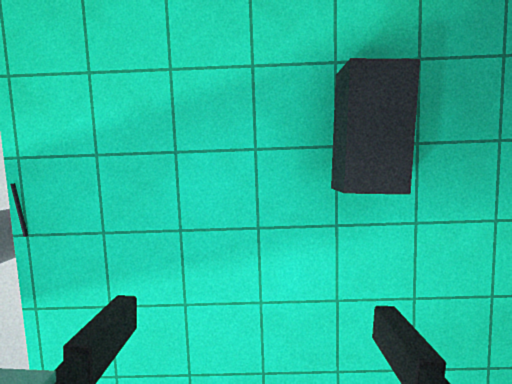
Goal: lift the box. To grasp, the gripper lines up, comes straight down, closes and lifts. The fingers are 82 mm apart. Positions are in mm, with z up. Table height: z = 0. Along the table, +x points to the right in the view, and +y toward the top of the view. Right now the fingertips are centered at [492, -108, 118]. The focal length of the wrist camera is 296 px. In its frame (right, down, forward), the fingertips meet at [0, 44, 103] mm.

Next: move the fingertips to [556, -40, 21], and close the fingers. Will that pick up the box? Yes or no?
Yes
